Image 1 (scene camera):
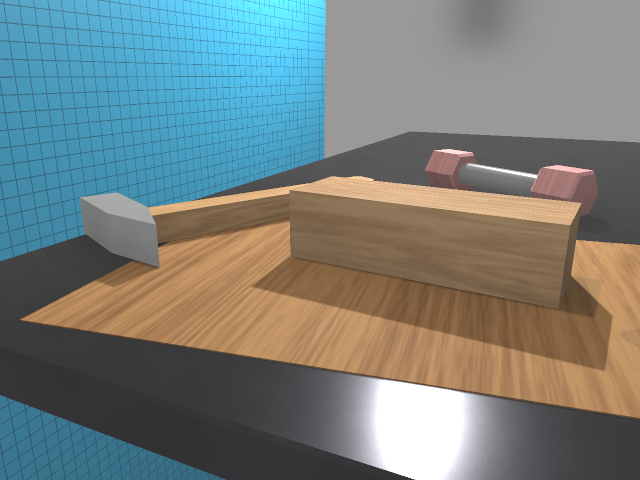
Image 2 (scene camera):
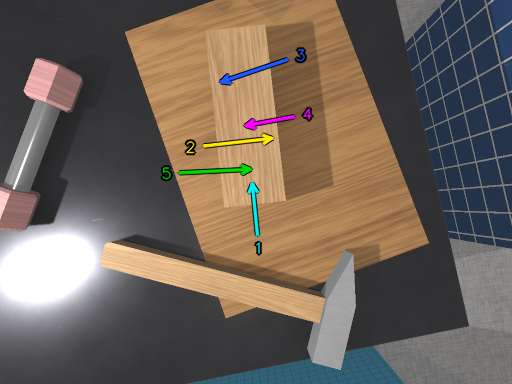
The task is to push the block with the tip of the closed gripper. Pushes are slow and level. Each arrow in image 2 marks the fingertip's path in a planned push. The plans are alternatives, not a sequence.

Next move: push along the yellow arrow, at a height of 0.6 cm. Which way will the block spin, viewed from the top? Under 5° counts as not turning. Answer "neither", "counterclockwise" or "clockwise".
counterclockwise

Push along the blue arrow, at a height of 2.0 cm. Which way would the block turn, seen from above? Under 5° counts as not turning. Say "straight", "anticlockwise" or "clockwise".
anticlockwise

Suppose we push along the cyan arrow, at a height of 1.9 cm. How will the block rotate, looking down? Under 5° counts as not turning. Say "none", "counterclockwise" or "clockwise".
none
